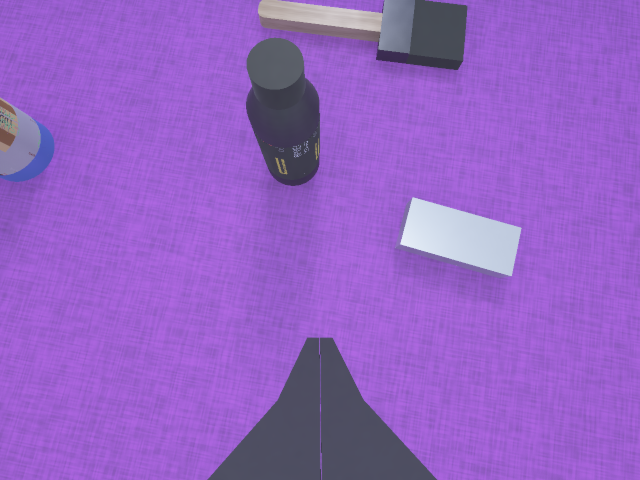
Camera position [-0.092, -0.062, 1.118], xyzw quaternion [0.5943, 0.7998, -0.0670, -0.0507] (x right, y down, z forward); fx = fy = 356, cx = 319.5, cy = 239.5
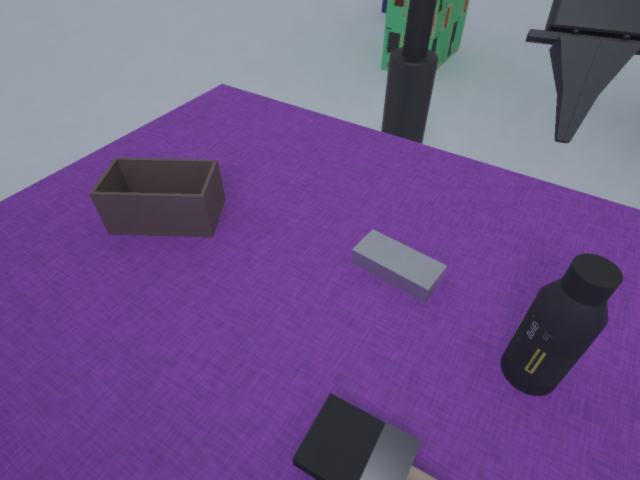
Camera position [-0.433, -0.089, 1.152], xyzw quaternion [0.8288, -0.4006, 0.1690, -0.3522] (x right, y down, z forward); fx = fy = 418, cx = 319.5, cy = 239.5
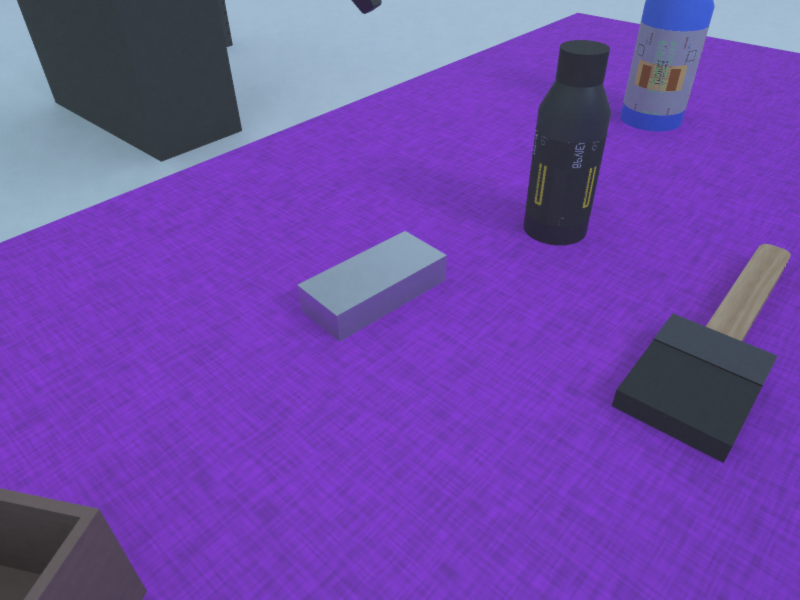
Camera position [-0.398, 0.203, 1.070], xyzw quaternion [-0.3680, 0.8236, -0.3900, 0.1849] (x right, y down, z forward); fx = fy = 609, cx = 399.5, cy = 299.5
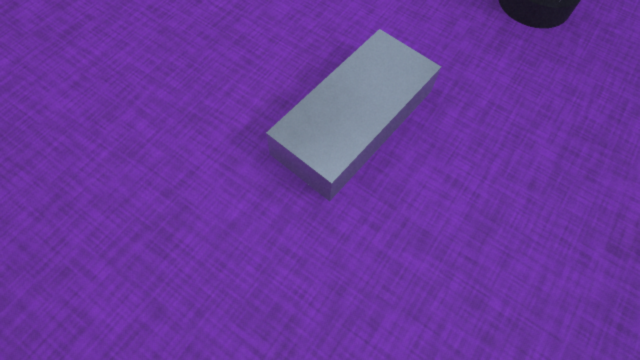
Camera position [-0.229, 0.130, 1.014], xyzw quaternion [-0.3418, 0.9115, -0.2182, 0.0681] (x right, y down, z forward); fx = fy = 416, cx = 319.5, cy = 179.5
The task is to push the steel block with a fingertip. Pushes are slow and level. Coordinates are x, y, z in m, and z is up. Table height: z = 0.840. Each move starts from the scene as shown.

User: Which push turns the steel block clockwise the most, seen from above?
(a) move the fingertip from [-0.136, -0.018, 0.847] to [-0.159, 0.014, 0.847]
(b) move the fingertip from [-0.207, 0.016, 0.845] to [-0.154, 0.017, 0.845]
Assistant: (a)

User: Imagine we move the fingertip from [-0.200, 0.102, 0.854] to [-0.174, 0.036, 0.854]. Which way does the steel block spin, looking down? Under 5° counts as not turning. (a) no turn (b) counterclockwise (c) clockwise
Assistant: a

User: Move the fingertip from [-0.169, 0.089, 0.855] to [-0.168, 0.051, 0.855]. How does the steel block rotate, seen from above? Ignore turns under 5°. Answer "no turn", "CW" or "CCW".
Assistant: no turn
